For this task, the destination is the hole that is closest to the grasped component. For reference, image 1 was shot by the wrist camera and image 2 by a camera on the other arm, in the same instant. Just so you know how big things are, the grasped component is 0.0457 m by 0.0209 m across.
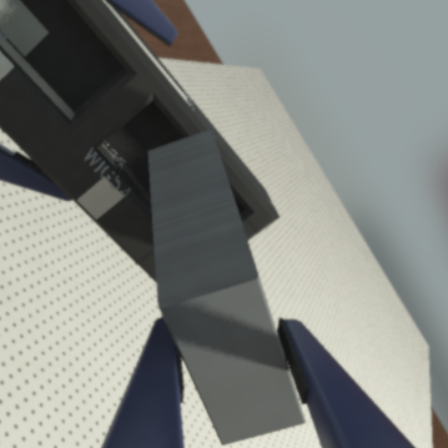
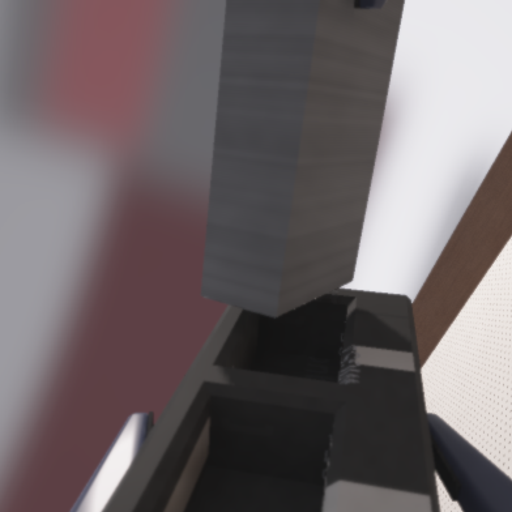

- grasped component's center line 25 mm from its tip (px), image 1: [209, 239]
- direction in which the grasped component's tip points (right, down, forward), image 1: [-0.05, -0.54, 0.84]
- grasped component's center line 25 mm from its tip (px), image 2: [296, 192]
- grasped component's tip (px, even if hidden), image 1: [201, 200]

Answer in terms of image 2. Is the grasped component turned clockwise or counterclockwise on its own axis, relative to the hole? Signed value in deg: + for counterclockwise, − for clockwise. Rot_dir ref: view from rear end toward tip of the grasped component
-21

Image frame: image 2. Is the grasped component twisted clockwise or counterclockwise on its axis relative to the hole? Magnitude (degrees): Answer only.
21° clockwise

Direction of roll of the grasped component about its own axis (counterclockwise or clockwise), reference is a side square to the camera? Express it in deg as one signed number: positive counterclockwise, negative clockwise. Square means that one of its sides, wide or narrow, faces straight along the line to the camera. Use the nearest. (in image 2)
-26

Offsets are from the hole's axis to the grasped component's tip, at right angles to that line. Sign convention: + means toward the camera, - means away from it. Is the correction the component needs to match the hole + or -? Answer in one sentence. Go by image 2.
The correction is +.

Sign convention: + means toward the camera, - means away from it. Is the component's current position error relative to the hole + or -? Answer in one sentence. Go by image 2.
The error is -.

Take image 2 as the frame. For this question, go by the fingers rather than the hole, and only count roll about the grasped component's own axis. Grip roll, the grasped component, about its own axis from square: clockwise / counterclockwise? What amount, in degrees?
22° counterclockwise
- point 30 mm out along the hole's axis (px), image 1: [177, 220]
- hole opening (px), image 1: [172, 183]
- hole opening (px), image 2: [293, 326]
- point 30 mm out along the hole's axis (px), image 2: [305, 207]

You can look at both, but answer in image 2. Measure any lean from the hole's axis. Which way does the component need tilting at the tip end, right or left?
Right

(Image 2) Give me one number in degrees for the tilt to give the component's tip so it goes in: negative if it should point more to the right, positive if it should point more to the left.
-3°
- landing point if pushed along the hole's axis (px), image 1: [199, 193]
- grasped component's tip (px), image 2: [282, 289]
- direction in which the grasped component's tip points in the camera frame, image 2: [-0.08, 0.92, 0.38]

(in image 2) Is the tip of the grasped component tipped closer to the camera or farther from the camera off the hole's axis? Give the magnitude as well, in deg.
4° closer

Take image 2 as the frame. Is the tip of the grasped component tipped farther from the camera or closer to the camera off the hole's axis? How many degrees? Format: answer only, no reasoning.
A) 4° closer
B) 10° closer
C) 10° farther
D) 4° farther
A

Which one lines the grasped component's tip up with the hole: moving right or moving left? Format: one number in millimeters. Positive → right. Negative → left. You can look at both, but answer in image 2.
+4

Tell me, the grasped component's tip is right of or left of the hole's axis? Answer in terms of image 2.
left
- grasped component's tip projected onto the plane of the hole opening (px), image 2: [280, 311]
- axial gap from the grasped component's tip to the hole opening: 6 mm
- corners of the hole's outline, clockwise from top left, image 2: [261, 288], [349, 298], [339, 378], [223, 362]
